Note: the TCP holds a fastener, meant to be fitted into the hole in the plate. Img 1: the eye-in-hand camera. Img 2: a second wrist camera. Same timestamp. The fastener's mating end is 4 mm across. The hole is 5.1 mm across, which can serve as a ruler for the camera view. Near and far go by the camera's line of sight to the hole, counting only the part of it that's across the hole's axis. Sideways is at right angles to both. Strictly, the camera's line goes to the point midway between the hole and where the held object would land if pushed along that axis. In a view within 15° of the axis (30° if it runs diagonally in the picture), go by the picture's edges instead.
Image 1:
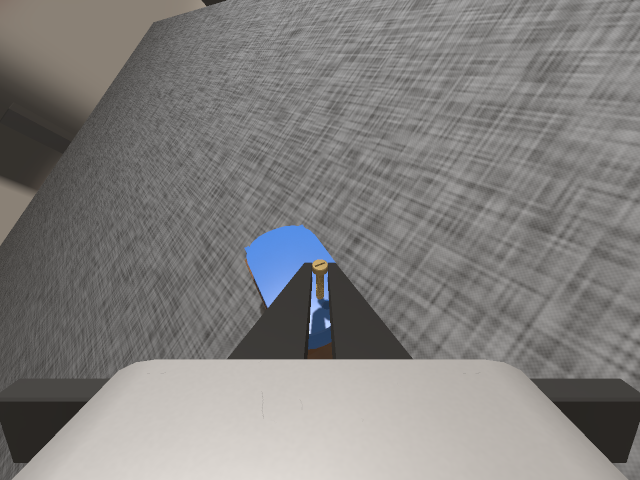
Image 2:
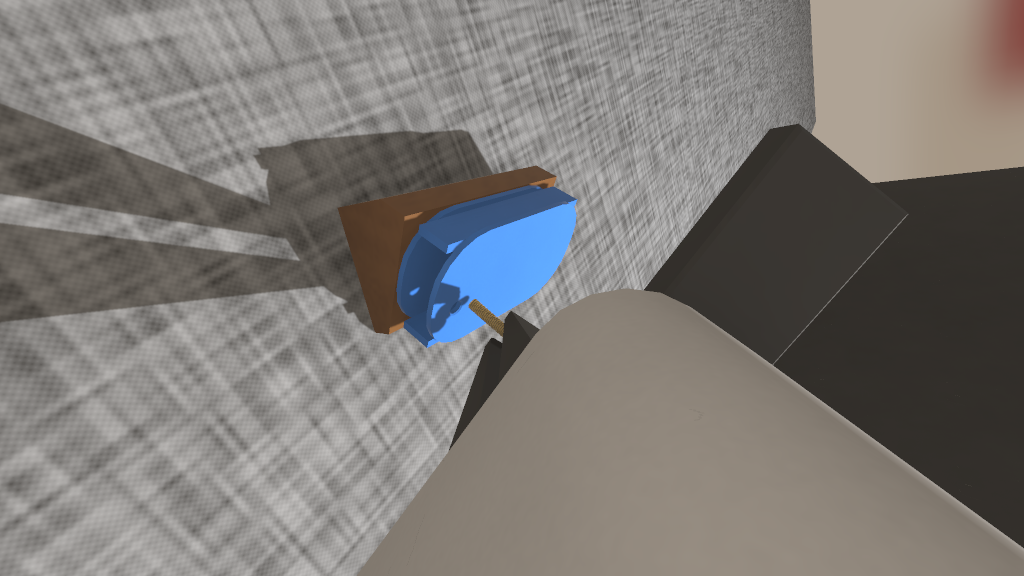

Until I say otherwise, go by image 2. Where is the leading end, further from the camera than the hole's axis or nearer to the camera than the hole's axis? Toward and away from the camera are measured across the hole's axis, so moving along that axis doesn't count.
further
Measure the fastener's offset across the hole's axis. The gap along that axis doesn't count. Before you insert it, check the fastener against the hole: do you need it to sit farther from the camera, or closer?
Closer
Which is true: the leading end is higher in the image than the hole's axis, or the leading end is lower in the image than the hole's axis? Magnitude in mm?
higher, 4.4 mm
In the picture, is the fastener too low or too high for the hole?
It's too high in the picture.
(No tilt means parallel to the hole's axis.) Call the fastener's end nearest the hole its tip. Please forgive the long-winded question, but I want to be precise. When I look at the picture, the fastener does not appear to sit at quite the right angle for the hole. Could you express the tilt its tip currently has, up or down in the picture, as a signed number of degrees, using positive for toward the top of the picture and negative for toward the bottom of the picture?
+3.4°
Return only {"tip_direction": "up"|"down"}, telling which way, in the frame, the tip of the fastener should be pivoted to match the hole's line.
{"tip_direction": "down"}
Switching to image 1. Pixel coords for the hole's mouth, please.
(327, 304)
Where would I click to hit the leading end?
(320, 296)
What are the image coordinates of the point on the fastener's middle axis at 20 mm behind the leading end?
(320, 269)
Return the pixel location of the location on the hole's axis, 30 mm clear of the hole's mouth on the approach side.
(322, 267)
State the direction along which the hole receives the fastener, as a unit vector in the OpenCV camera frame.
[0.08, 0.70, 0.71]
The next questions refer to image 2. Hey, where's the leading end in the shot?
(472, 303)
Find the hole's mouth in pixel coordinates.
(456, 308)
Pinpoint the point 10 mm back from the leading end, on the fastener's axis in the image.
(494, 322)
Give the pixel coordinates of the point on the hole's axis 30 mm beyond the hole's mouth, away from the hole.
(527, 363)
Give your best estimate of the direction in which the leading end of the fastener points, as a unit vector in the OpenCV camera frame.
[-0.73, -0.60, 0.32]
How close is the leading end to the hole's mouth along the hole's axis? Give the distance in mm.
2.3 mm
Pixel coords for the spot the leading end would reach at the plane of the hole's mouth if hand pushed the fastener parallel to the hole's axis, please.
(467, 299)
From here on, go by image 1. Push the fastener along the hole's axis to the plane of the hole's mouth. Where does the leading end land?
(320, 299)
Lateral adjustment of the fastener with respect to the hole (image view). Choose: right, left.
Right
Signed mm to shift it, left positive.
-3.1 mm
